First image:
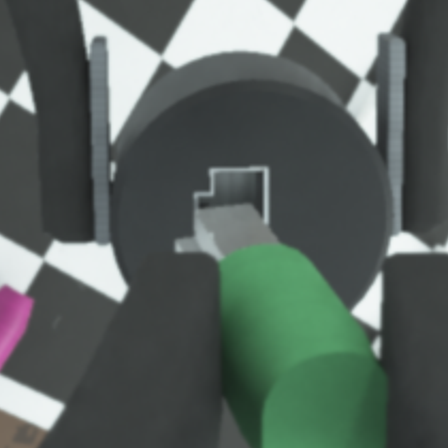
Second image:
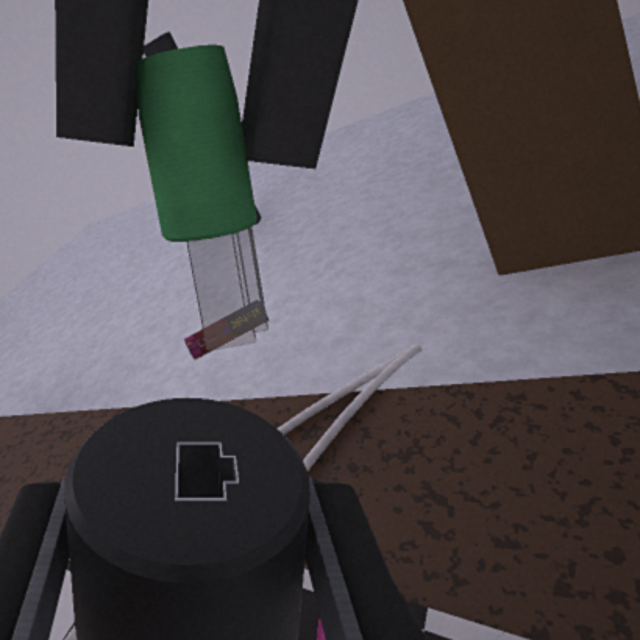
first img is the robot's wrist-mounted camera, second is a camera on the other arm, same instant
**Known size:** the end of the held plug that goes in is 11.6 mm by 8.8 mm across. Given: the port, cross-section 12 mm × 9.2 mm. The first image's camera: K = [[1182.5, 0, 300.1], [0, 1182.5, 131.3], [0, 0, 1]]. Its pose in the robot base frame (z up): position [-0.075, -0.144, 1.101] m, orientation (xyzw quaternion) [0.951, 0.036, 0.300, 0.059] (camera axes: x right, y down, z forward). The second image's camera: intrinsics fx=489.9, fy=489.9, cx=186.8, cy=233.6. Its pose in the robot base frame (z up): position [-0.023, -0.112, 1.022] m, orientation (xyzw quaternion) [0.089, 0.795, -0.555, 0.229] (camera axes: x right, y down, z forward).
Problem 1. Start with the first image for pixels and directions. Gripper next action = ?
Tilt the held plug's rear end 9 degrees left and 7 degrees to the near side, pivoting on its leading end. Move the held plug 3.0 mm right and 3.7 mm to the far side. Then guide it straight in.
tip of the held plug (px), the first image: [223, 252]
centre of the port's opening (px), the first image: [239, 213]
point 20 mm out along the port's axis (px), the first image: [251, 260]
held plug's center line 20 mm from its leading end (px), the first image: [271, 331]
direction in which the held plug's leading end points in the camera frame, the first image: [-0.30, -0.30, 0.91]
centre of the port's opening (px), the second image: [199, 469]
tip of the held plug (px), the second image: [227, 331]
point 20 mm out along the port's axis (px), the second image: [200, 358]
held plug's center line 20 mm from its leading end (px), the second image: [202, 193]
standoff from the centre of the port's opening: 25.9 mm
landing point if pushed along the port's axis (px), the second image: [224, 483]
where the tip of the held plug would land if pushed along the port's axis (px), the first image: [212, 192]
